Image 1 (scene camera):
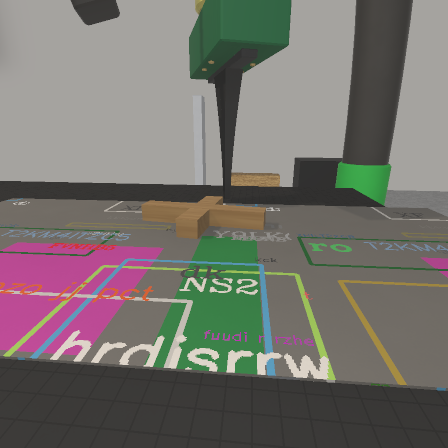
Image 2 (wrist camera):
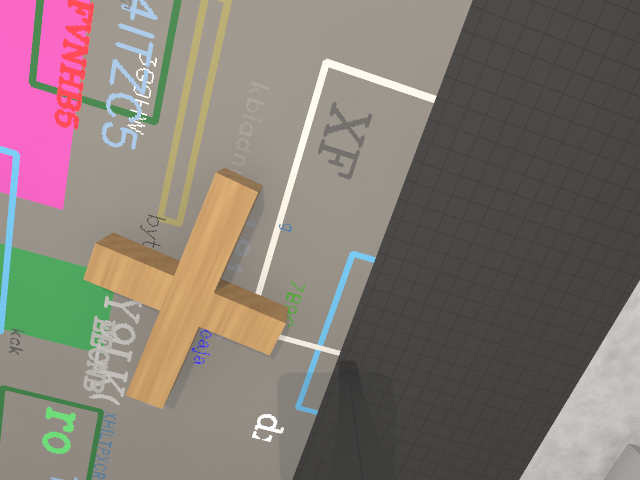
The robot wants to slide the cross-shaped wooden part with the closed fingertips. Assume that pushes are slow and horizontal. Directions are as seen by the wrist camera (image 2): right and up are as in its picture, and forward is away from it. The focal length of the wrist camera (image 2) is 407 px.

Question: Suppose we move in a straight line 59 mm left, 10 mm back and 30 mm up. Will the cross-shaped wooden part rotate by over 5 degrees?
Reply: No.
